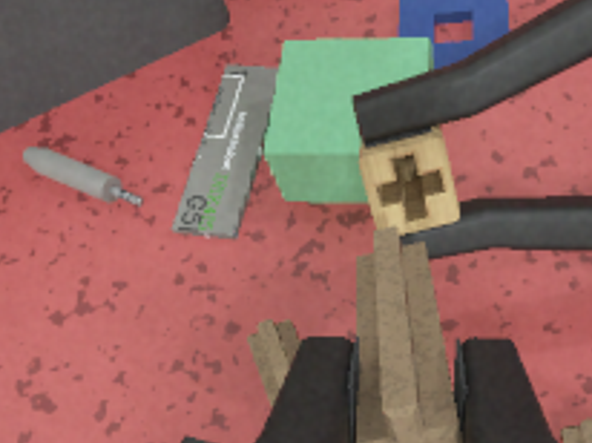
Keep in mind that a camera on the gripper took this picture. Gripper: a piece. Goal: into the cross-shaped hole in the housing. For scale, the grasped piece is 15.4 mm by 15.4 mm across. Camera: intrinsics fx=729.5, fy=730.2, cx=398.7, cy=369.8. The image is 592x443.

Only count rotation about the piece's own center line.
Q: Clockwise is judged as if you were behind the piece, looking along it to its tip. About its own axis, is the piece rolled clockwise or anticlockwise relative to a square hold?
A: Anticlockwise

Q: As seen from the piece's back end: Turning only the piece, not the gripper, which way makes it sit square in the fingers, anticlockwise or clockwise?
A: Clockwise

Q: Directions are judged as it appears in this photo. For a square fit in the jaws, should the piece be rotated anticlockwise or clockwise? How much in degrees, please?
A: Clockwise, 12°
